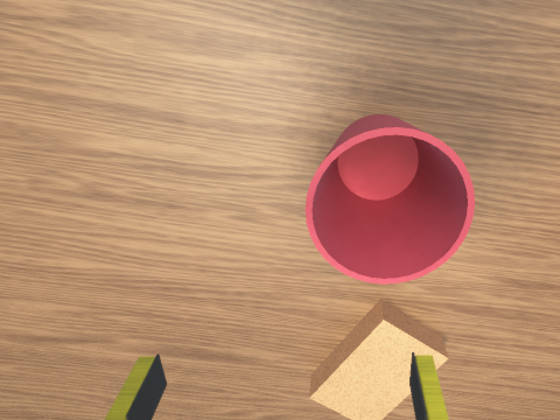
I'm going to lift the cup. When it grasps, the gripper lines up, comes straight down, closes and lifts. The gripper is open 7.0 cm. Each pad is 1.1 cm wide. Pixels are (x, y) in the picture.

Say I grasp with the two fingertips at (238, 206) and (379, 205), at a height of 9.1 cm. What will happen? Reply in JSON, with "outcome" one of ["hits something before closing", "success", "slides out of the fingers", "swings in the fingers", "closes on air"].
{"outcome": "closes on air"}
